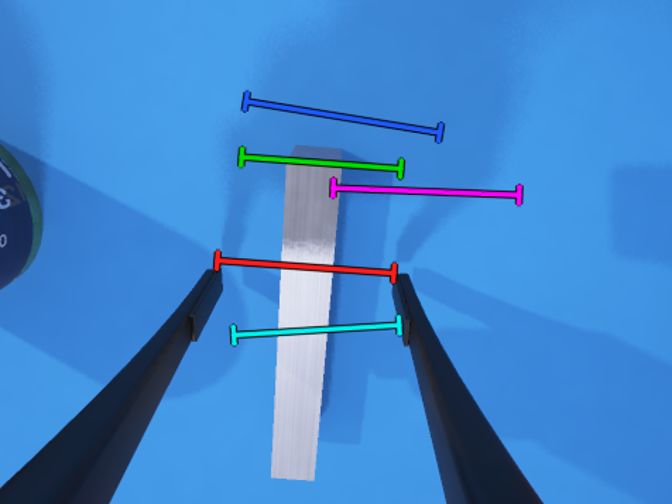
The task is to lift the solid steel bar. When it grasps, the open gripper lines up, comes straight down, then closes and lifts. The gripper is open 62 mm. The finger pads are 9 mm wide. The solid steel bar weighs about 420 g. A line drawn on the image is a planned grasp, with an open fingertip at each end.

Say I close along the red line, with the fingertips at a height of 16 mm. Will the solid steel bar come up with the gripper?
Yes
